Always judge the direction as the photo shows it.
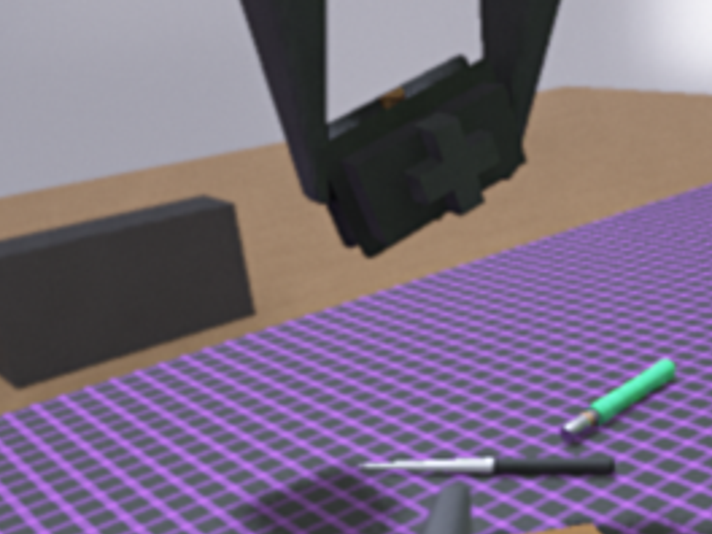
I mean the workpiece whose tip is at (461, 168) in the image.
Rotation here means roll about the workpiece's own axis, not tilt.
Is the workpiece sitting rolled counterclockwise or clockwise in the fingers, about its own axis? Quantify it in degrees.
21° counterclockwise
